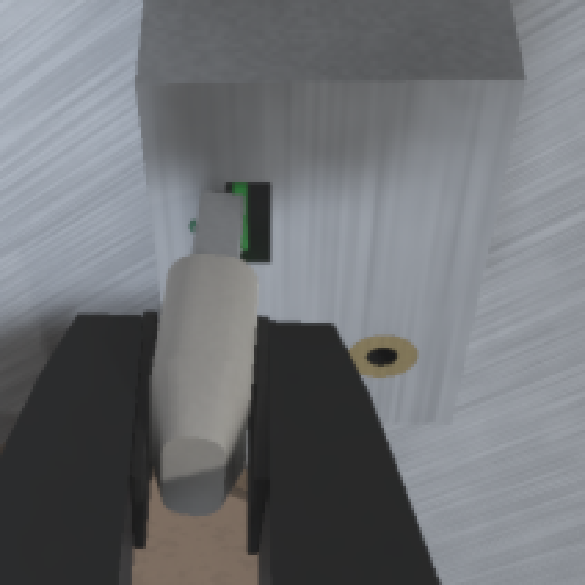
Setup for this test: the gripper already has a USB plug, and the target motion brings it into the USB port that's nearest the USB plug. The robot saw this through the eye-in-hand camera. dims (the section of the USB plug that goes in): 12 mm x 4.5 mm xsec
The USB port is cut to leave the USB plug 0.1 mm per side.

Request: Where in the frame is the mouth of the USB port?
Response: [249, 224]
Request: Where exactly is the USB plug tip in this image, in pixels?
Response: [219, 238]
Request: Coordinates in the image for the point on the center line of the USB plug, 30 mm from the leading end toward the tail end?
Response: [194, 460]
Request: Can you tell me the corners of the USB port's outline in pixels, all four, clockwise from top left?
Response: [224, 182], [272, 182], [272, 263], [228, 264]
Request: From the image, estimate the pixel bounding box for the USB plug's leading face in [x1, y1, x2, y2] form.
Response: [196, 189, 245, 284]
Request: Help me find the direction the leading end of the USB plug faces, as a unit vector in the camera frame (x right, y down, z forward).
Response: [0.08, -0.70, 0.71]
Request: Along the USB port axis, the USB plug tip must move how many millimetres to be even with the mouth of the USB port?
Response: 1 mm
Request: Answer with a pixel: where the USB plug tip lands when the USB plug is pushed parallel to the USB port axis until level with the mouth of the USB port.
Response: [220, 230]
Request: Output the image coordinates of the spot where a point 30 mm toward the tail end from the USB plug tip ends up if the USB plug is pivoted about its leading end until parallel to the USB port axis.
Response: [210, 492]
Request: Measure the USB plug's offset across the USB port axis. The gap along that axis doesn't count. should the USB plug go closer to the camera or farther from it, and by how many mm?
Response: closer to the camera, 1 mm
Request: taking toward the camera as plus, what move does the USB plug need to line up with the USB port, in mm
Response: +1 mm
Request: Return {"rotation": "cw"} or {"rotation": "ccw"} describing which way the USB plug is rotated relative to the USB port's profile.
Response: {"rotation": "cw"}
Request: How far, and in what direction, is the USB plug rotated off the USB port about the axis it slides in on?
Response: 4.1 degrees clockwise
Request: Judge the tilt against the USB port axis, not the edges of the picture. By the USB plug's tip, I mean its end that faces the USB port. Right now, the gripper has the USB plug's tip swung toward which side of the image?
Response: Right
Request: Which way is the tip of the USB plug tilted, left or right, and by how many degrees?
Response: Right, 2.6 degrees
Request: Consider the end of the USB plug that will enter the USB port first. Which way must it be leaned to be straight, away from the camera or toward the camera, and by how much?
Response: Toward the camera, 8.8°
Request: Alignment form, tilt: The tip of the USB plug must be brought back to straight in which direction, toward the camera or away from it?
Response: The tip must be brought back 8.8° toward the camera.
